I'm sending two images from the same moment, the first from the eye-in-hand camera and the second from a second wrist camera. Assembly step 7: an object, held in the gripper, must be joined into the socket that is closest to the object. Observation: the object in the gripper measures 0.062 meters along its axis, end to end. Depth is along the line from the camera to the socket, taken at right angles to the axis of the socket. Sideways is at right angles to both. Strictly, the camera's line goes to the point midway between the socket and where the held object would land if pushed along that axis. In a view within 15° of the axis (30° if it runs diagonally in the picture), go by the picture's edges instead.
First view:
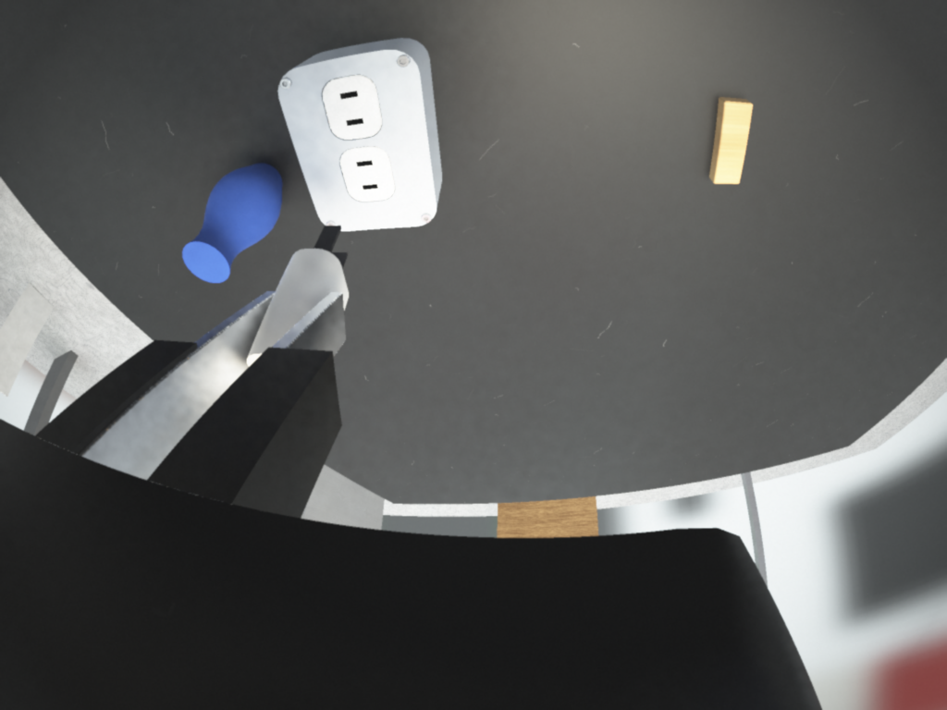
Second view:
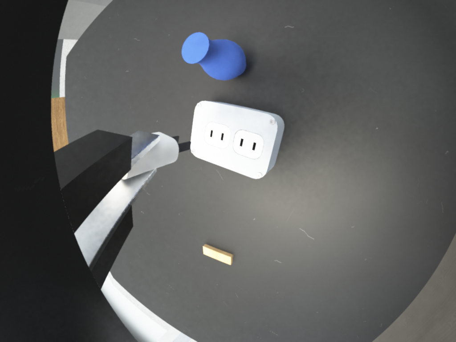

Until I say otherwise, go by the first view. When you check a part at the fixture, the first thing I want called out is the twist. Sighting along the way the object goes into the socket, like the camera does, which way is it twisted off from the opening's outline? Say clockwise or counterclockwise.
clockwise
